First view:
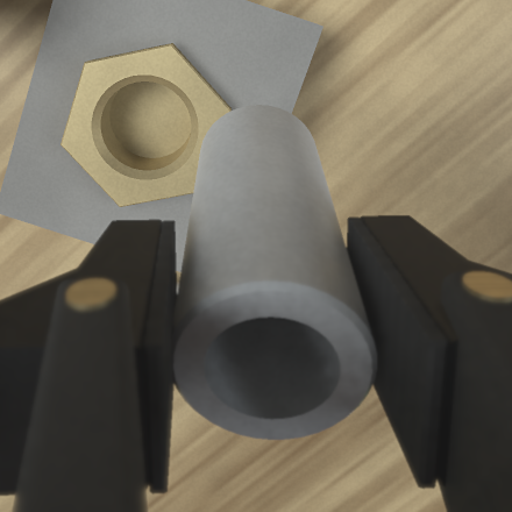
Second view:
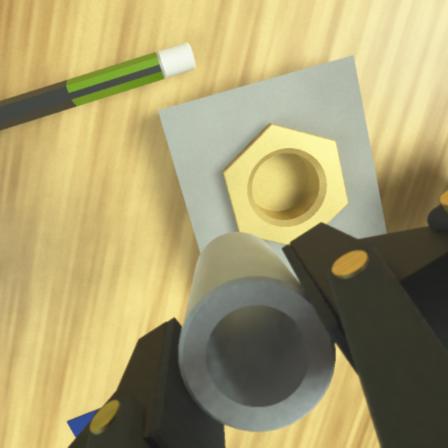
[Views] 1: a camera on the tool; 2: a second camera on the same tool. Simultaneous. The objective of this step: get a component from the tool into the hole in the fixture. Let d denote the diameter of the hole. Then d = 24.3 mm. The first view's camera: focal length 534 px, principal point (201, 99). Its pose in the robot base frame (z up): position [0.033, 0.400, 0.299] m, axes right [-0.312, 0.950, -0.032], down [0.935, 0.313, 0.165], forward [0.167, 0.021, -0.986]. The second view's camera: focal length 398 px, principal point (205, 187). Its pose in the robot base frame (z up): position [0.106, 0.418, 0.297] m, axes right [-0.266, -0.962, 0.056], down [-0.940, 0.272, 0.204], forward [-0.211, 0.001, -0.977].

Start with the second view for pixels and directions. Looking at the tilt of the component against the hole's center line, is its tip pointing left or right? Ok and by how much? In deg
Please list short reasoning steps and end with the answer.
Tip at (237, 274)
50 mm back along its center line: (257, 355)
If it were straight, that would be at (282, 414)
The difference has a component of 26.4 px left
At about 6.71 px/mm, that's 26.4 / 6.71 = 3.9 mm
Its tail end leans asin(3.9 / 50) = 4° that way, so its tip points right
Final answer: right, 4 degrees
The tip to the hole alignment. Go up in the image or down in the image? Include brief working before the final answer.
Tip at (237, 274), hole at (287, 188)
Gap along the axis ≈ 34.1 mm
Pushed straight in, it lands at (224, 234)
Its miss has a component of 45.0 px down in the image
Scale that way ≈ 2.74 px/mm
Offset = 45.0 / 2.74 = 16.4 mm
Final answer: up
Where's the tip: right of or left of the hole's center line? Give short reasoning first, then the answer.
Tip at (237, 274), hole at (287, 188)
Gap along the axis ≈ 34.1 mm
Pushed straight in, it lands at (224, 234)
Its miss has a component of 61.3 px left
Scale that way ≈ 2.81 px/mm
Offset = 61.3 / 2.81 = 21.8 mm
Final answer: left
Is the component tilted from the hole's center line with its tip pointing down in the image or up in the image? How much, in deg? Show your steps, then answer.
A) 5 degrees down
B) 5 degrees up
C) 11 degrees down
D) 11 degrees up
Tip at (237, 274)
50 mm back along its center line: (257, 355)
If it were straight, that would be at (282, 414)
The difference has a component of 55.6 px up in the image
At about 5.95 px/mm, that's 55.6 / 5.95 = 9.3 mm
Its tail end leans asin(9.3 / 50) = 11° that way, so its tip points down in the image
Final answer: C
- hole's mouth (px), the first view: (144, 128)
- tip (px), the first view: (258, 159)
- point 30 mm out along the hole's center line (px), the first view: (125, 159)
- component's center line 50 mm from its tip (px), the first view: (271, 367)
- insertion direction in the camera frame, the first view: [0.03, -0.17, 0.99]
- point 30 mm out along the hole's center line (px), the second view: (315, 210)
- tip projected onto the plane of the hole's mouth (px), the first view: (248, 123)
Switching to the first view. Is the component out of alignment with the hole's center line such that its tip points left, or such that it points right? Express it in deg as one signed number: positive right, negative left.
2
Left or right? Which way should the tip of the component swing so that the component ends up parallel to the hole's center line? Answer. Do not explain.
left
